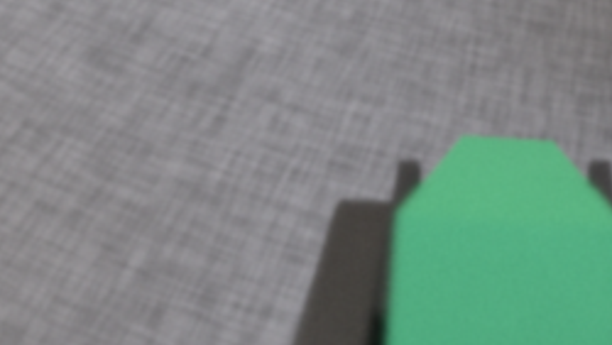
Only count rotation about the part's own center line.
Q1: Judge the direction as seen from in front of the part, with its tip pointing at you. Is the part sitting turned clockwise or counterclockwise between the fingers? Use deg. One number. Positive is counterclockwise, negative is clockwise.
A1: 3.8

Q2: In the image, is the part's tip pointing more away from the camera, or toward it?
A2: away

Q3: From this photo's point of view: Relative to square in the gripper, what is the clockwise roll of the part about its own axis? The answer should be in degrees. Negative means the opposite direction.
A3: 3.8
